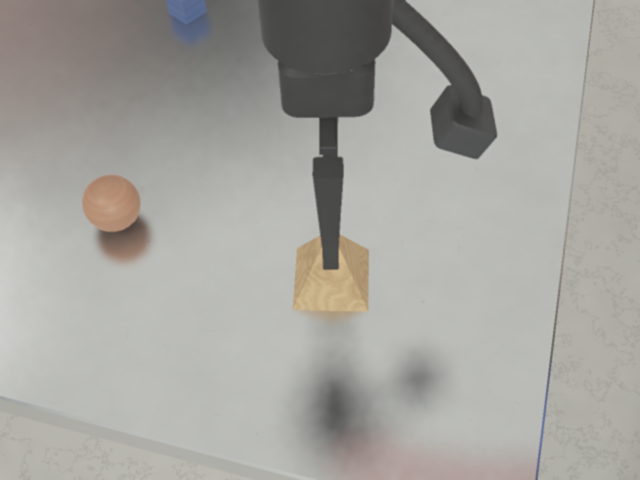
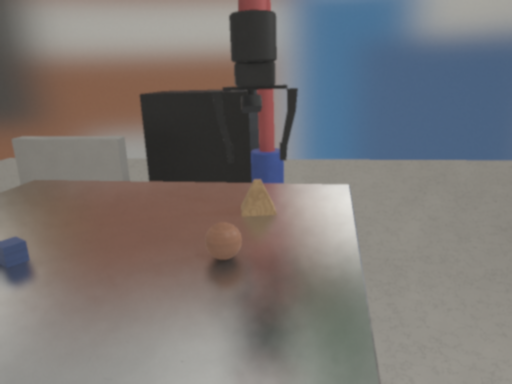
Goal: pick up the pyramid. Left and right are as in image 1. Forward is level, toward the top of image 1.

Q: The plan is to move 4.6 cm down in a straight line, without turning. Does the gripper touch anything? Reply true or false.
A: false
